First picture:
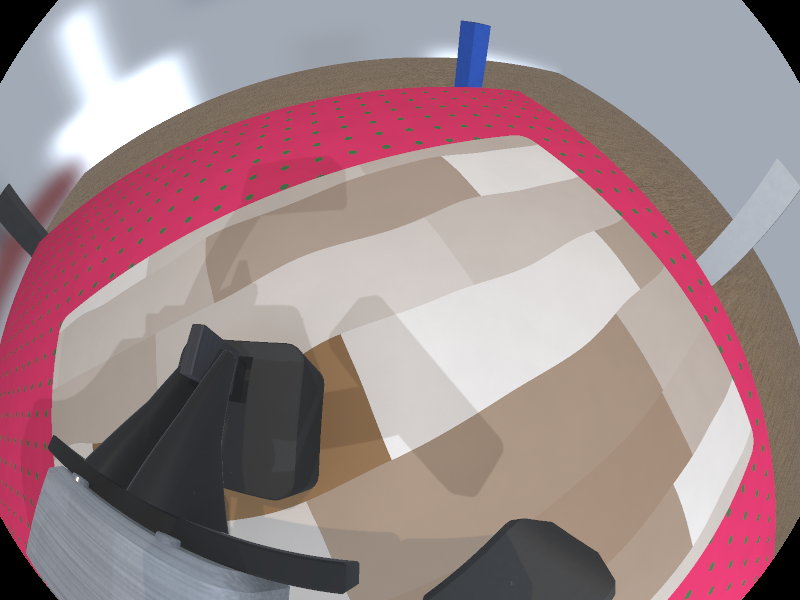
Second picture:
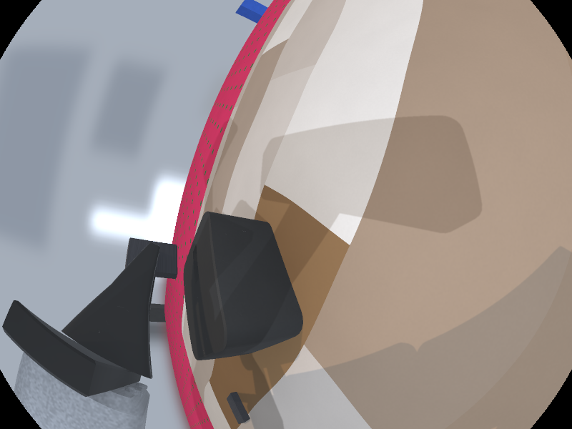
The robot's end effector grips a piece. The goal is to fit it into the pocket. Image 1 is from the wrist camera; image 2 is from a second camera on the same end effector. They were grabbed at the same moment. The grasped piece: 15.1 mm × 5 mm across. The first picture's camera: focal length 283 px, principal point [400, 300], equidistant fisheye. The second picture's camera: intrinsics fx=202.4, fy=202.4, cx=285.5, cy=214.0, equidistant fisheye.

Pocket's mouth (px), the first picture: [240, 378]
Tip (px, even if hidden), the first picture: [230, 372]
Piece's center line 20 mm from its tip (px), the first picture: [196, 351]
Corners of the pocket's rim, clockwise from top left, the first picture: [236, 355], [253, 357], [245, 403], [228, 400]
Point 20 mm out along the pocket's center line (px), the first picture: [210, 361]
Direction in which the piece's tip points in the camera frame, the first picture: [-0.01, 0.50, 0.86]
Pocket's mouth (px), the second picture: [195, 264]
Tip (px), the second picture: [176, 261]
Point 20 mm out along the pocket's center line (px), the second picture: [153, 259]
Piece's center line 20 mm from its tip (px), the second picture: [133, 256]
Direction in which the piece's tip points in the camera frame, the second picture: [0.79, 0.17, 0.60]
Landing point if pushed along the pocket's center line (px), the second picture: [196, 263]
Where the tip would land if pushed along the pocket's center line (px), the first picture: [243, 380]

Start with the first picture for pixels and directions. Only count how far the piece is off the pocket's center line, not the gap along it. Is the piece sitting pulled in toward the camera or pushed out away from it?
Pulled in toward the camera, 1 mm.

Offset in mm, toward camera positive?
1 mm

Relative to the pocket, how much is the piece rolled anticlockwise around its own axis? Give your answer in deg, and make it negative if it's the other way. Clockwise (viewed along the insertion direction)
0.0
